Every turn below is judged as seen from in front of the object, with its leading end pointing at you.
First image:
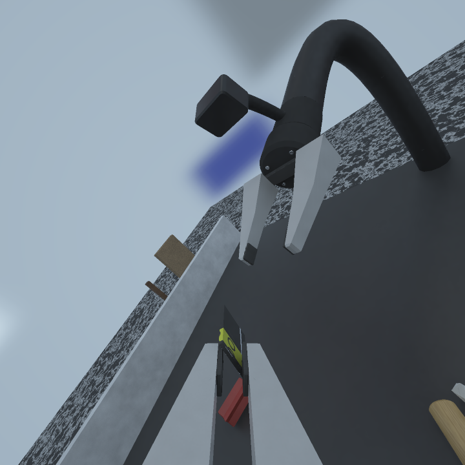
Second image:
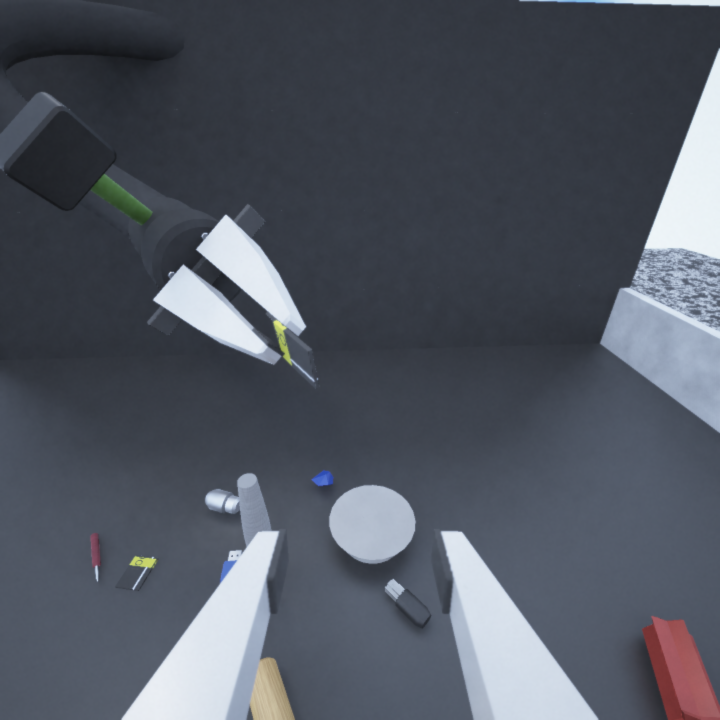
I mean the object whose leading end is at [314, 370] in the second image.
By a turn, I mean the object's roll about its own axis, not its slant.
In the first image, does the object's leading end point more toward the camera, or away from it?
away

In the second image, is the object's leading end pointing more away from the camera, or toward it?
toward

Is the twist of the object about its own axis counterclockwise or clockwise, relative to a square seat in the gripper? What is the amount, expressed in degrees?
clockwise, 30°
